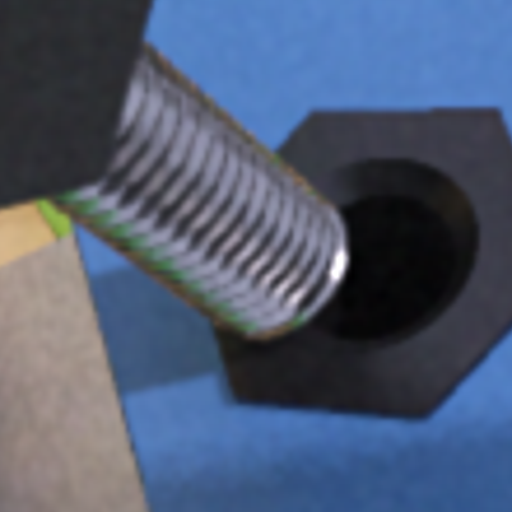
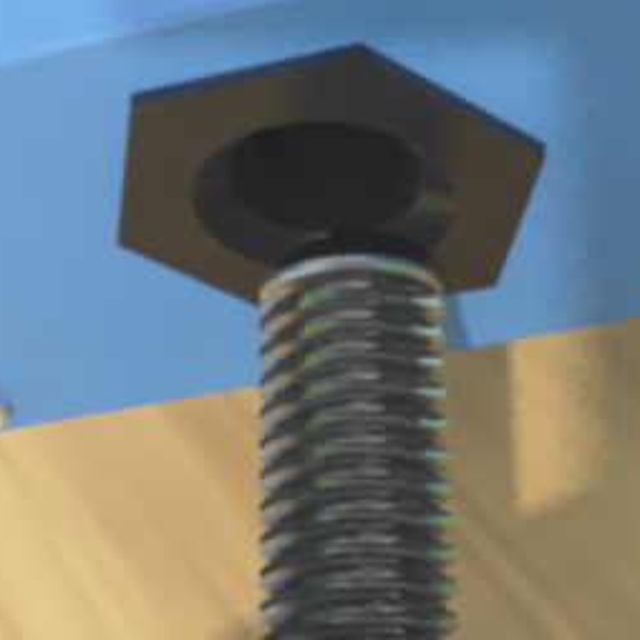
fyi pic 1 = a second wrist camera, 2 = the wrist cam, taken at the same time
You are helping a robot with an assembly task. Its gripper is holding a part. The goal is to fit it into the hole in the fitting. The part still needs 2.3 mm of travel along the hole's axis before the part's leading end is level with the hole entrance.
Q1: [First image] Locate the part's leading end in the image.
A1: (276, 268)

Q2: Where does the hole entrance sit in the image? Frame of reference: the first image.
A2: (364, 254)

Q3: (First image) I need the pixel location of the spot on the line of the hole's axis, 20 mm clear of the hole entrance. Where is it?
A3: (288, 108)

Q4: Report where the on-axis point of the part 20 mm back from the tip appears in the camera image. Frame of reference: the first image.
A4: (131, 151)

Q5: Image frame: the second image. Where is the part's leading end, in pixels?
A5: (351, 287)

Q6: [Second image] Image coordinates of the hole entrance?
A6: (324, 203)

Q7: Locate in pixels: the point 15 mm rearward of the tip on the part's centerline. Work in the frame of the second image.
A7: (357, 523)

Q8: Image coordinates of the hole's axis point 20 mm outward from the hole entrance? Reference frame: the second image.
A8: (306, 501)

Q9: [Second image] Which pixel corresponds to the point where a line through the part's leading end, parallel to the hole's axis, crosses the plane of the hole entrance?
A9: (353, 256)

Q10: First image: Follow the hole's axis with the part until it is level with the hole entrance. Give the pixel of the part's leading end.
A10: (285, 282)

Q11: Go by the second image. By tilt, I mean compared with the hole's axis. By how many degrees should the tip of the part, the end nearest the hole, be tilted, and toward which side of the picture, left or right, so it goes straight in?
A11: 4° to the right
